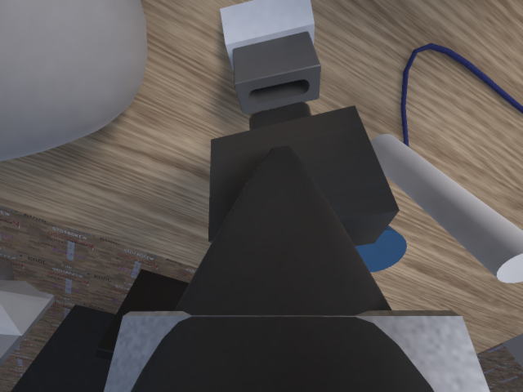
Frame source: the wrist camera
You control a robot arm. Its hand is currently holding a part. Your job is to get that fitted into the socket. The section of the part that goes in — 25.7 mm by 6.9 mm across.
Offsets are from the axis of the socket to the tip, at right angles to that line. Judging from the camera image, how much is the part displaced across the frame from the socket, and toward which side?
2 mm toward the left
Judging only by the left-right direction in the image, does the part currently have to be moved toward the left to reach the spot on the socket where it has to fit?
No
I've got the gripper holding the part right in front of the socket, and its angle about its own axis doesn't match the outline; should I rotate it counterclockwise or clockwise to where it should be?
Rotate it 3° clockwise.
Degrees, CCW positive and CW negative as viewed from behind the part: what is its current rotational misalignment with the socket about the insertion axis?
3°
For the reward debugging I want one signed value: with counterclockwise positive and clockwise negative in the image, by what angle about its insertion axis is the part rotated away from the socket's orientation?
3°
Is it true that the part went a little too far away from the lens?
Yes
